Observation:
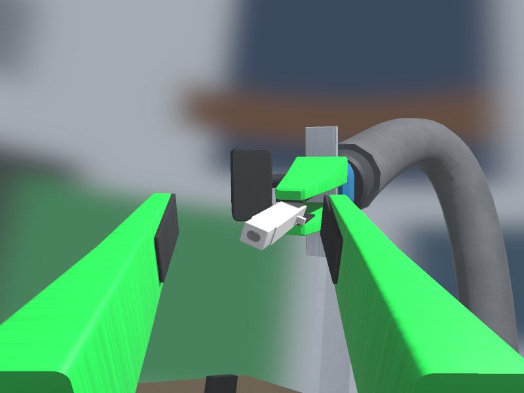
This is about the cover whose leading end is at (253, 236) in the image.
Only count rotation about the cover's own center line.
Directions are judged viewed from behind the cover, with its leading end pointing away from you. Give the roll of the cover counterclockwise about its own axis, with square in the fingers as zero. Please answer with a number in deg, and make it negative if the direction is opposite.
19
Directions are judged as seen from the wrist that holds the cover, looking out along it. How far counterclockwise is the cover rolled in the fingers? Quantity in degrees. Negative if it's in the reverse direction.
19
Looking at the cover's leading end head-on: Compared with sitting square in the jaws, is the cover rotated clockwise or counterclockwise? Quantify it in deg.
Clockwise, 19°
